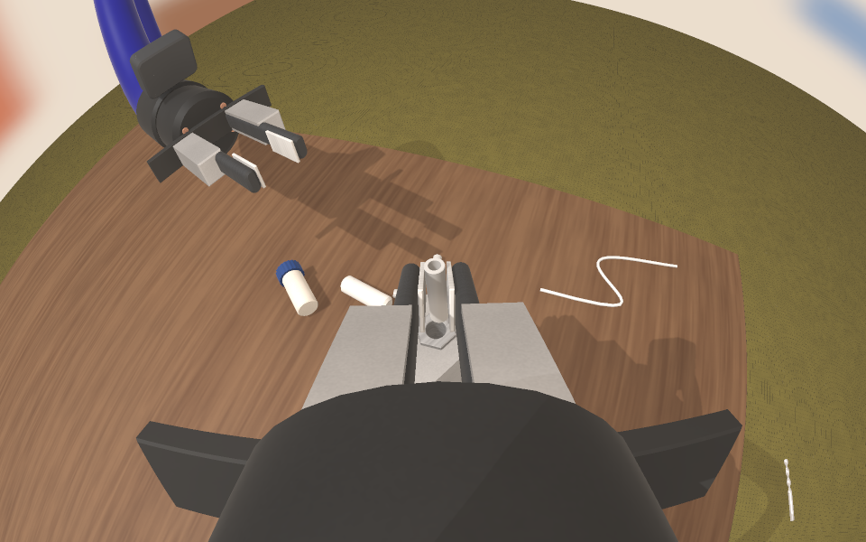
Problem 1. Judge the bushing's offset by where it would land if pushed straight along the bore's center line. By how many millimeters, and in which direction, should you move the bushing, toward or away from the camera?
1.1 mm toward the camera
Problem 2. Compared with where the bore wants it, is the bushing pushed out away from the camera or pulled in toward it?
Pushed out
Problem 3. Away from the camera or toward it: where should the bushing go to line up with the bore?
Toward it
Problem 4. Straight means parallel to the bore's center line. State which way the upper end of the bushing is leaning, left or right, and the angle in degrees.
Left, 2 degrees
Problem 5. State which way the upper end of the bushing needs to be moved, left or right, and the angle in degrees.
Right, 2 degrees
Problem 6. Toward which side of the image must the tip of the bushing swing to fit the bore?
Left
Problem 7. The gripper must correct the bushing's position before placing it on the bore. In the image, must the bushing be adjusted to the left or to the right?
To the left
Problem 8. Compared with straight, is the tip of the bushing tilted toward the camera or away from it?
The tip is tilted 6° toward the camera.
